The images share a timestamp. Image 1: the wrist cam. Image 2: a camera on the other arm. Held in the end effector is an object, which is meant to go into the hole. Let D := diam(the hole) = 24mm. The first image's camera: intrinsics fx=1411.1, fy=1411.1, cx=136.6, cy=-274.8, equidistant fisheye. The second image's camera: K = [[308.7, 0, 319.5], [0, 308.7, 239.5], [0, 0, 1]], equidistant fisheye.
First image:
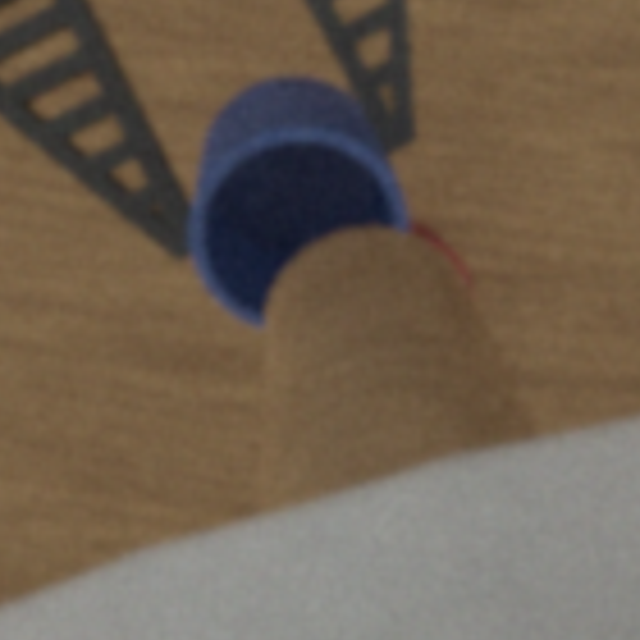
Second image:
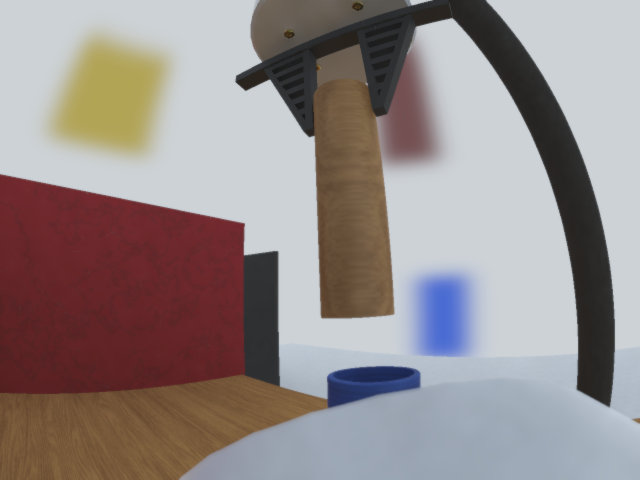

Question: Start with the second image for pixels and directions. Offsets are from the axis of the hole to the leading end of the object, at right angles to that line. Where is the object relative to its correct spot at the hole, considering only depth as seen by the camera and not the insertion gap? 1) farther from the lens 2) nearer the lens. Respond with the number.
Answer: 1
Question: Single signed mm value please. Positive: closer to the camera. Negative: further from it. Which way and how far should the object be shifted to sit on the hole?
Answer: 9
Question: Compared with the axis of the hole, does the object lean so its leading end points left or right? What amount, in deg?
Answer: 0°
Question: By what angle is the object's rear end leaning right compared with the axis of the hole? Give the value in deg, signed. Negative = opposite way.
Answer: 0
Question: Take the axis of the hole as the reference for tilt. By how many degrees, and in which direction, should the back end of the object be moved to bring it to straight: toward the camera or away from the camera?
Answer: 2°, away from the camera
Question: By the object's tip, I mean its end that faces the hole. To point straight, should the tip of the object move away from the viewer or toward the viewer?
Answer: toward
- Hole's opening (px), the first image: (299, 234)
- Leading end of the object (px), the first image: (369, 326)
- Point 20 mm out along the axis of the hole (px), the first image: (304, 283)
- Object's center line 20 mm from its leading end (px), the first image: (382, 386)
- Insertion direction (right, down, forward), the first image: [0.08, 0.08, 0.99]
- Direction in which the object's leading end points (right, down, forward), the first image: [0.09, 0.11, 0.99]
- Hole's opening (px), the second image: (373, 373)
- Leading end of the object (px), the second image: (357, 316)
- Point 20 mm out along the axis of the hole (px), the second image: (372, 306)
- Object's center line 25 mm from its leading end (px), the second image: (353, 240)
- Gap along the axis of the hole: 17 mm
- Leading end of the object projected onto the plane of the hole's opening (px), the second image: (359, 369)
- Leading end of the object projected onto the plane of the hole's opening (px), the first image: (358, 280)
